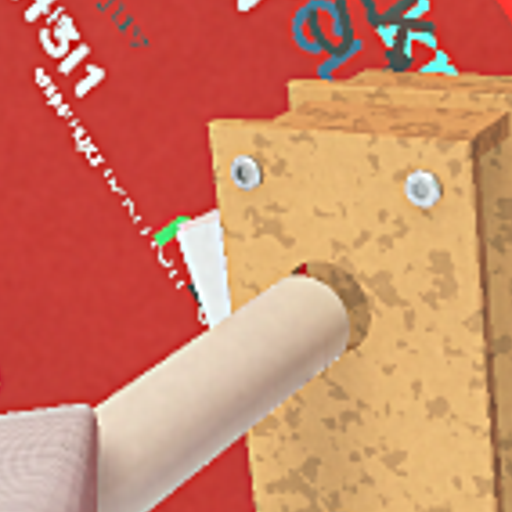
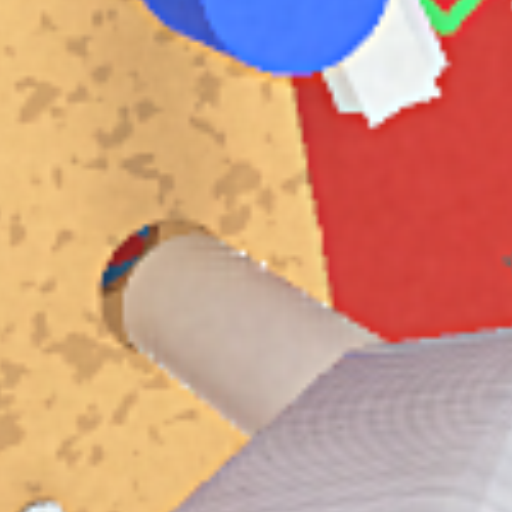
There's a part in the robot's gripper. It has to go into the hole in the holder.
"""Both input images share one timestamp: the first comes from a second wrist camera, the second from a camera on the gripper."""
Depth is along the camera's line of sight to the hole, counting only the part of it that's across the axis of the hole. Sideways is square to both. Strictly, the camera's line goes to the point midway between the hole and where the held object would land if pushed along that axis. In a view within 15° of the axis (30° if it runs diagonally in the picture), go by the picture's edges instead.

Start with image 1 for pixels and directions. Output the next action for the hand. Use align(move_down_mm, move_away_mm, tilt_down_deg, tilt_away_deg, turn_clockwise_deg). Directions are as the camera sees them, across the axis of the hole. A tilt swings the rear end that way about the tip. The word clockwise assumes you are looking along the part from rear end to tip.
align(0.1, -0.1, 0, 0, 0)
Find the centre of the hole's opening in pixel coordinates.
[326, 307]
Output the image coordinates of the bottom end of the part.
[311, 317]
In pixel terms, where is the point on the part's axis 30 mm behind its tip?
[160, 430]
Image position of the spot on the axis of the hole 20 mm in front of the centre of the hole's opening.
[233, 376]
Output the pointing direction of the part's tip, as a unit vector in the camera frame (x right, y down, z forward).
[0.57, -0.31, 0.76]
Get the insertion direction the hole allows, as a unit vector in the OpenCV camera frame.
[0.57, -0.31, 0.76]
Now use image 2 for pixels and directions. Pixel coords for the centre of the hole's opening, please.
[167, 287]
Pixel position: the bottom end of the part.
[183, 296]
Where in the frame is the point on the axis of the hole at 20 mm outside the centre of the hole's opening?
[260, 354]
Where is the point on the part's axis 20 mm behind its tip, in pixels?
[280, 365]
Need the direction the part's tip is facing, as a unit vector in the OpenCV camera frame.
[-0.57, -0.15, 0.81]
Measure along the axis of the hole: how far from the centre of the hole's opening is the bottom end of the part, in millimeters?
3 mm
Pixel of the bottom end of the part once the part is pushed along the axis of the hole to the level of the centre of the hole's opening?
[169, 286]
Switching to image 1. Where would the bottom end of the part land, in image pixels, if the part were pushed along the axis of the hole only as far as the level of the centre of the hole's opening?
[325, 306]
